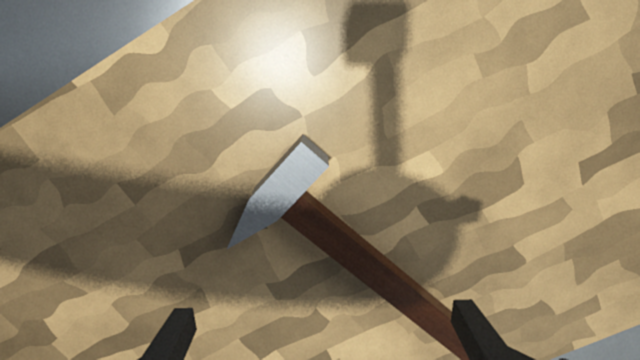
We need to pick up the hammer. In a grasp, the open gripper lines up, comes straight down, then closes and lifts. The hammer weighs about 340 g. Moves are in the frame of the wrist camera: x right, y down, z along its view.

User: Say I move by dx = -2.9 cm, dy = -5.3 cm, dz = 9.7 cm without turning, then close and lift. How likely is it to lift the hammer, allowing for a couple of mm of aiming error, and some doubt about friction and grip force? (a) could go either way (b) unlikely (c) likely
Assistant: c

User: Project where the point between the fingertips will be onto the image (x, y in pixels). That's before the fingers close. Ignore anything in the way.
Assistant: (277, 178)

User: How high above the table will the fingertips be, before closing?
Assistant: 1.5 cm

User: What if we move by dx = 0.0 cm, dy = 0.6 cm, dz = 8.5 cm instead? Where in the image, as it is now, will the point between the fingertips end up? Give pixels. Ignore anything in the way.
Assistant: (322, 272)

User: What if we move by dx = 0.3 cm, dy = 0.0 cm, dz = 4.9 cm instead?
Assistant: (328, 279)

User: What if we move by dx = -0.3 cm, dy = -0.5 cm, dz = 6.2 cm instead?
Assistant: (317, 264)

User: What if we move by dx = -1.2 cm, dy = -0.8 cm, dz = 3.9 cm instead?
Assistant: (297, 269)

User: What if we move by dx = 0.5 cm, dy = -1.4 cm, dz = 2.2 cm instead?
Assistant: (334, 264)

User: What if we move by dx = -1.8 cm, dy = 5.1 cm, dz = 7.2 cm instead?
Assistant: (292, 355)

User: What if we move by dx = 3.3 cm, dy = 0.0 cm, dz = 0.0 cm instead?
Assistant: (409, 315)

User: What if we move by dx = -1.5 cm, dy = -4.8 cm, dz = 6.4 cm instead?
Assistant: (295, 185)
